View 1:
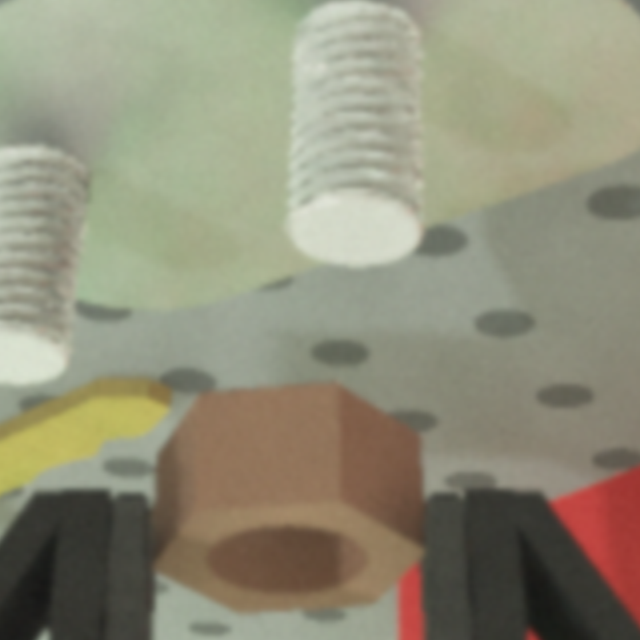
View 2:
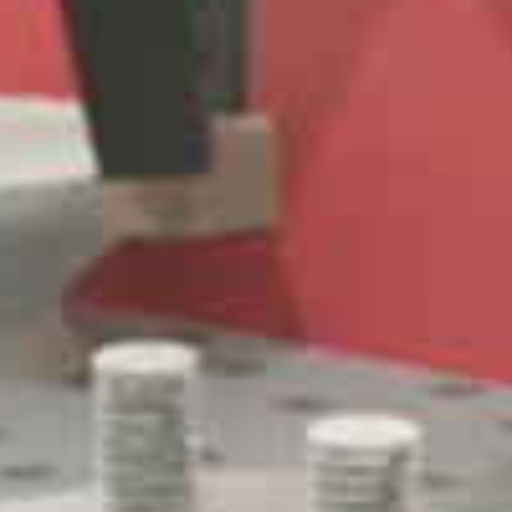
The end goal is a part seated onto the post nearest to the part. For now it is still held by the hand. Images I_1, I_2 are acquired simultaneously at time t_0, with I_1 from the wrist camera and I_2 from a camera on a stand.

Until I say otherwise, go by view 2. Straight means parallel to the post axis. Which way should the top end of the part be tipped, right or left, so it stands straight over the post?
It should be tipped right.
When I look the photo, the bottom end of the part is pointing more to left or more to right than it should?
right
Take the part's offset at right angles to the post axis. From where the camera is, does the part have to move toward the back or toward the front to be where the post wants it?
back
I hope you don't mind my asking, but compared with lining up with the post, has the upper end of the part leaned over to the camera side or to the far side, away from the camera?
Far side
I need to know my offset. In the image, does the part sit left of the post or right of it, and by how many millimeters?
Right of it, 3 mm
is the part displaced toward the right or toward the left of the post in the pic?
toward the right
